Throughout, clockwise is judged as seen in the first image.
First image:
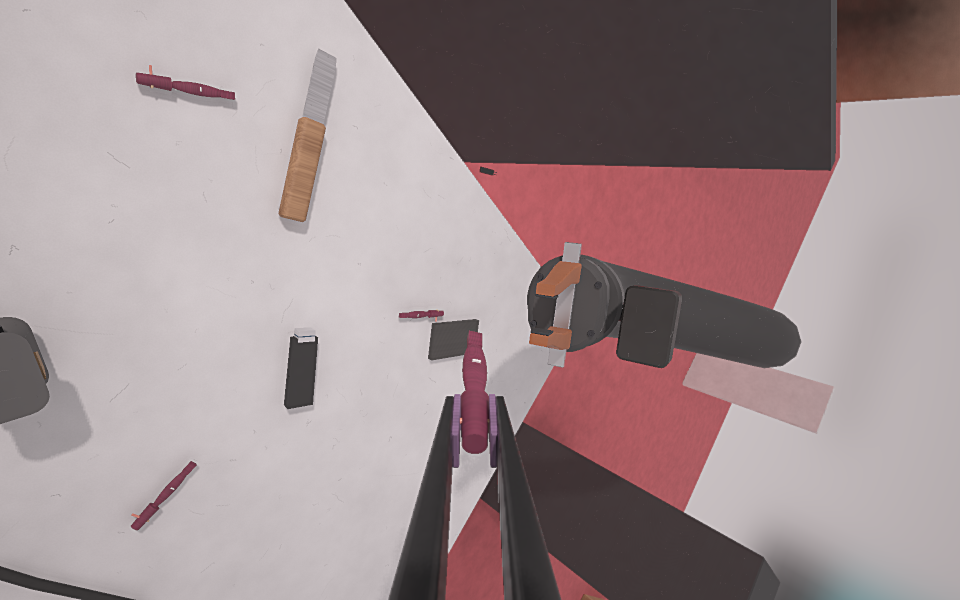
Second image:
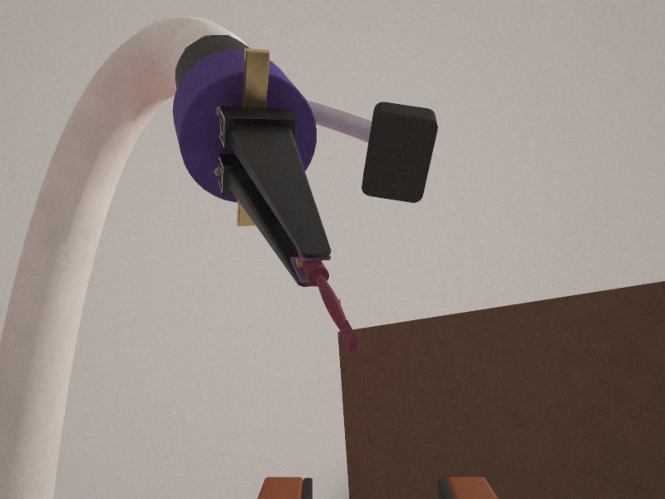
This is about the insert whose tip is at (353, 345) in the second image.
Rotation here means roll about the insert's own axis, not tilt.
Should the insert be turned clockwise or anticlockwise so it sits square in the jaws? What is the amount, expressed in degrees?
13° anticlockwise

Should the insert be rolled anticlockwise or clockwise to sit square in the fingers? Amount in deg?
13° anticlockwise
